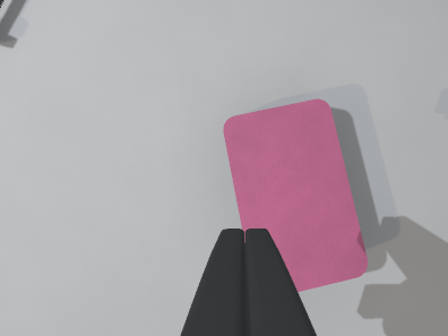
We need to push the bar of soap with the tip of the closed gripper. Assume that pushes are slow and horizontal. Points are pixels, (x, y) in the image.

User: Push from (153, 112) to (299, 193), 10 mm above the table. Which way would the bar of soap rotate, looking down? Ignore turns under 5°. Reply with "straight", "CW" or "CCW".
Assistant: CW
